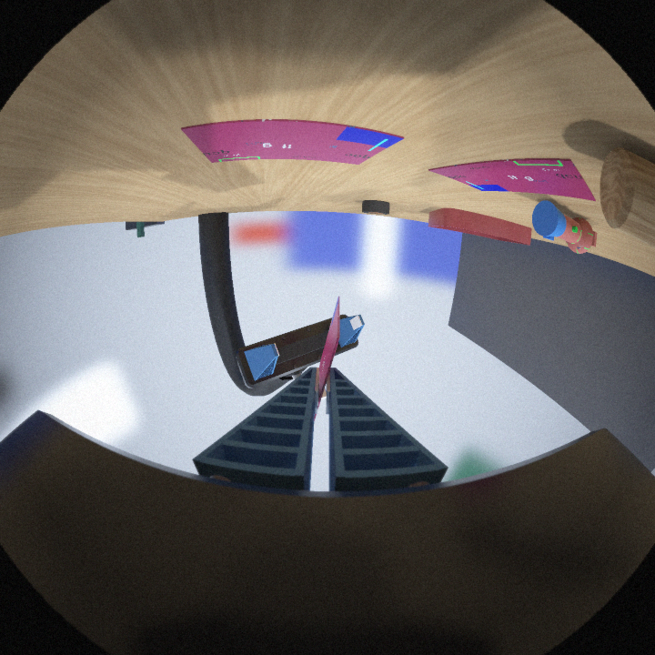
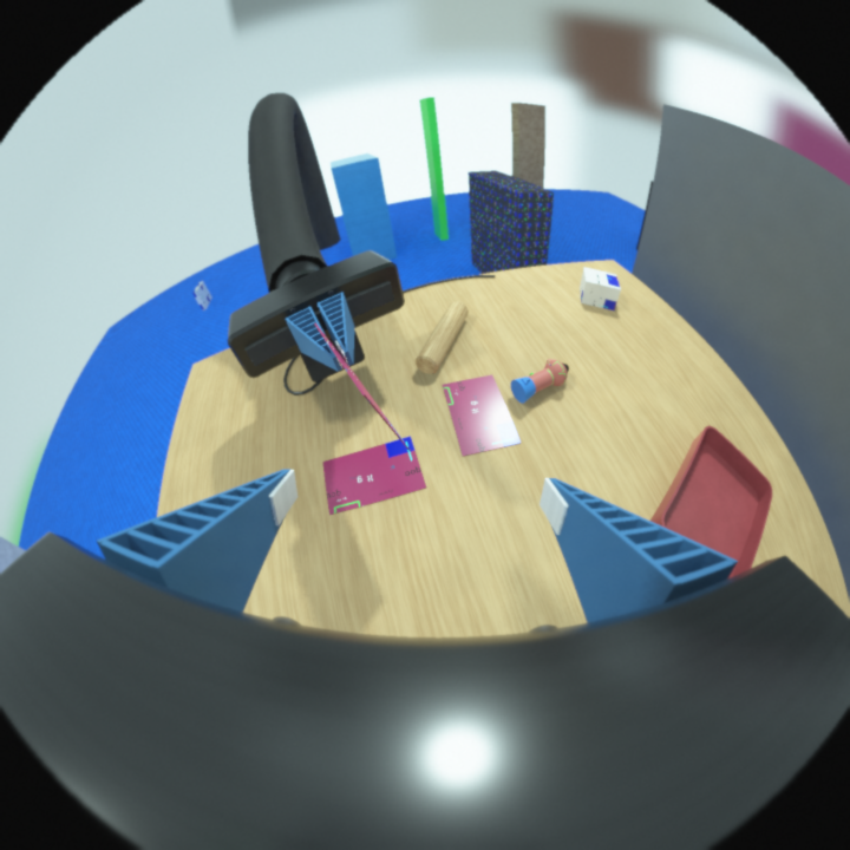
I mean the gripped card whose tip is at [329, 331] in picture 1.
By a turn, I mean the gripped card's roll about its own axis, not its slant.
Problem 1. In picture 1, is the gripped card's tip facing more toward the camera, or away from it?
away
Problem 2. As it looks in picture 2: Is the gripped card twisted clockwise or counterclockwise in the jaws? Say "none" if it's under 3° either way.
counterclockwise
